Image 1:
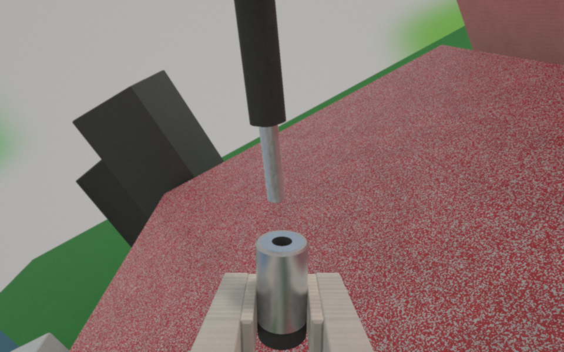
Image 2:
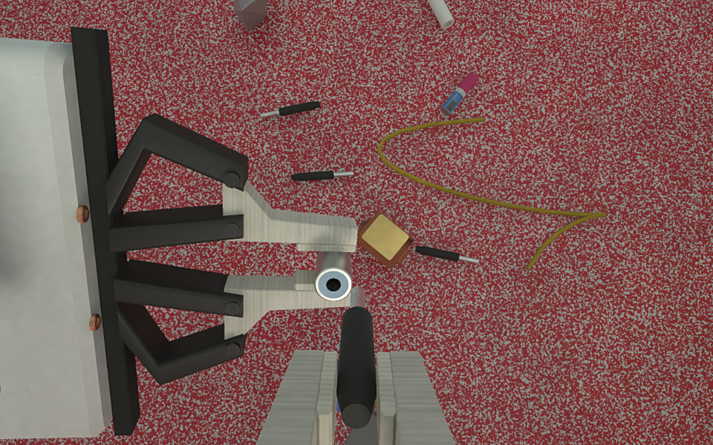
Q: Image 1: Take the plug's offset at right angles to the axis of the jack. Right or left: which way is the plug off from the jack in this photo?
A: It's off to the left.

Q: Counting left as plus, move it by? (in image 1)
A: -1.1 mm

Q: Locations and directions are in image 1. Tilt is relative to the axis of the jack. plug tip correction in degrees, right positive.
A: -5

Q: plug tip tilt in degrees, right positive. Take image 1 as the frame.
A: 5

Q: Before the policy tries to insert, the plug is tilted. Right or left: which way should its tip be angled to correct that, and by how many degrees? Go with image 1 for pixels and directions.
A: Left, 5 degrees

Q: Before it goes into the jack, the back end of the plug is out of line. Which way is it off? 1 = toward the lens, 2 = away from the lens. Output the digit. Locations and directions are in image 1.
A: 1

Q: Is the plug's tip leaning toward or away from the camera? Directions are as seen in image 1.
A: It's leaning away from the camera.

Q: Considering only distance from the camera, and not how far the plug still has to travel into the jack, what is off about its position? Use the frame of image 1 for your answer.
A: It is too far from the camera

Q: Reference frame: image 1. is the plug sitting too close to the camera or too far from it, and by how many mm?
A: too far from the camera, 6.8 mm
